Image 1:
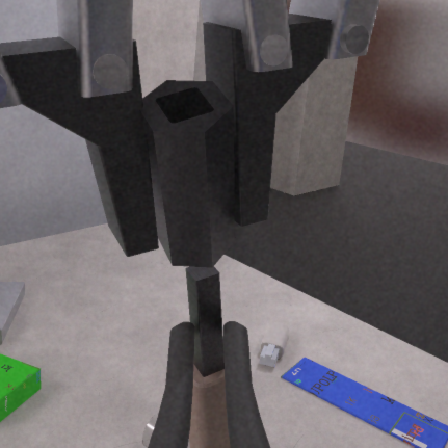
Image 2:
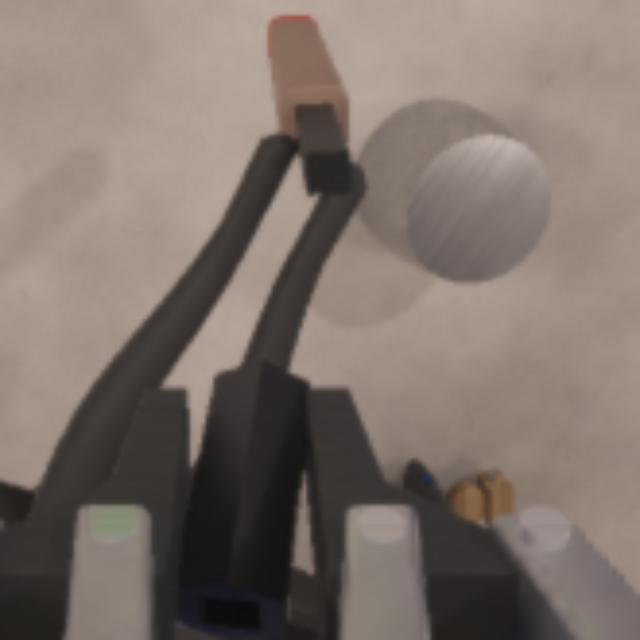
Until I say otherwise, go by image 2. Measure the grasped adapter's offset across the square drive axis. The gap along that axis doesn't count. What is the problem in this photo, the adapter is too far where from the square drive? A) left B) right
A

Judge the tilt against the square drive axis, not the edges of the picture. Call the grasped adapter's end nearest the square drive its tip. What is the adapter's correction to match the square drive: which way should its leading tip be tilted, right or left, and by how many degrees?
Left, 10.0 degrees

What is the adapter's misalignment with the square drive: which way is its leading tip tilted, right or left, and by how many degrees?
Right, 10.0 degrees

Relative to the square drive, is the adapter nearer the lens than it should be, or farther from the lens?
Farther

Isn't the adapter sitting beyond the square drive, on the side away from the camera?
Yes

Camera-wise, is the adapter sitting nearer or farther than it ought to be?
farther

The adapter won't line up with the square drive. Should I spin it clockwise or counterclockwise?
Spin it 2.8° counterclockwise.

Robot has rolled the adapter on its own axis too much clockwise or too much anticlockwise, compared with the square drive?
clockwise

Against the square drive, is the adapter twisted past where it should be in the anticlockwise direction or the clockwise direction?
clockwise

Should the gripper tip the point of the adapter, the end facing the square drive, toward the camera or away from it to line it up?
Away from it

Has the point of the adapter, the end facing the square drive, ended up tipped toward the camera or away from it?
Toward the camera
